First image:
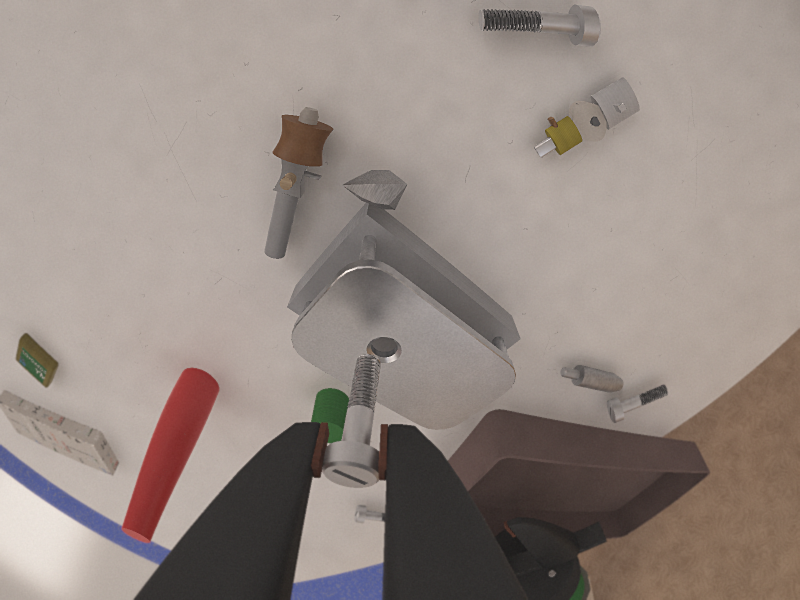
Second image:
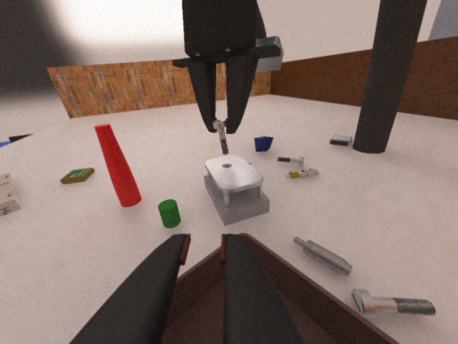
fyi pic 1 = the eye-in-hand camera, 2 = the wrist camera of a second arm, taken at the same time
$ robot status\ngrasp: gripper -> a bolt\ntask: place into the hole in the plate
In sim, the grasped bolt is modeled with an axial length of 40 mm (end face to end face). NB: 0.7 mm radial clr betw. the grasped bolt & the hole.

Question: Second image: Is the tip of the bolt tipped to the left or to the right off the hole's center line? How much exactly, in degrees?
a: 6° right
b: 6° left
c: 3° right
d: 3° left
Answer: a
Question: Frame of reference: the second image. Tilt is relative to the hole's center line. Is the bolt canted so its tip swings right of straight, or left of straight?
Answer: Right
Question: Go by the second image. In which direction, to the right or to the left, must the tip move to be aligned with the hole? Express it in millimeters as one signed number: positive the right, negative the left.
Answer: 0.5
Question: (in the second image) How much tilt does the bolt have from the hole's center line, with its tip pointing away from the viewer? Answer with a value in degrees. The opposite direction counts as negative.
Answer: 2
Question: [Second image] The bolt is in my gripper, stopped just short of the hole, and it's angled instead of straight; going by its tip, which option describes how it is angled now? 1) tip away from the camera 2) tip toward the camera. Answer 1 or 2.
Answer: 1
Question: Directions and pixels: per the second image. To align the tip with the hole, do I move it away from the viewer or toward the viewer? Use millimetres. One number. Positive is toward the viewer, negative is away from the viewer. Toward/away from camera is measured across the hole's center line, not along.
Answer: 7.5
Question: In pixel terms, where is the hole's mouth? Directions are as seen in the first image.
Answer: [384, 350]
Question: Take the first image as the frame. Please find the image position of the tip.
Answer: [368, 361]
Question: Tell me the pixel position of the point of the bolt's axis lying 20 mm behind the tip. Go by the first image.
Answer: [360, 413]
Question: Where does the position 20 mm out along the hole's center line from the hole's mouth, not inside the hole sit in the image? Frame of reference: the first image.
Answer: [382, 392]
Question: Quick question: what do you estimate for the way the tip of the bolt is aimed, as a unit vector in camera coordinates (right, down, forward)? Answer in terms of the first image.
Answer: [0.07, -0.63, 0.78]
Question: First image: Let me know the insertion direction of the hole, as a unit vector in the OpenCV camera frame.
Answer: [0.00, -0.56, 0.83]
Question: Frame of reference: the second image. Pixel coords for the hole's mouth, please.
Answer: [227, 165]
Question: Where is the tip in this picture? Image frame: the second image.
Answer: [225, 153]
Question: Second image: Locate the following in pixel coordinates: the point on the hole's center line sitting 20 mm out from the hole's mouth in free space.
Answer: [225, 149]
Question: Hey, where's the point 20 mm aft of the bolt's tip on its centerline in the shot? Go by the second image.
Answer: [222, 138]
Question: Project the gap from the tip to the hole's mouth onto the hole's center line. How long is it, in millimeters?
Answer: 12.5 mm
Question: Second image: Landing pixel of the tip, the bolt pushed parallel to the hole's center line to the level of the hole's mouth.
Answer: [226, 162]
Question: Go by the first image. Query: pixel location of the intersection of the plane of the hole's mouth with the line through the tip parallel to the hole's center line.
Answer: [371, 337]
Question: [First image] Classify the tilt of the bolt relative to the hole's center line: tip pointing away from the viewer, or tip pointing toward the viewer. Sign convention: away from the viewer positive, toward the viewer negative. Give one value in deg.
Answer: -5
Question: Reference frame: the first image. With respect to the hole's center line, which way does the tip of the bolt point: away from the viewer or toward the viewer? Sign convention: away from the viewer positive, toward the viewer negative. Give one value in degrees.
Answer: -5
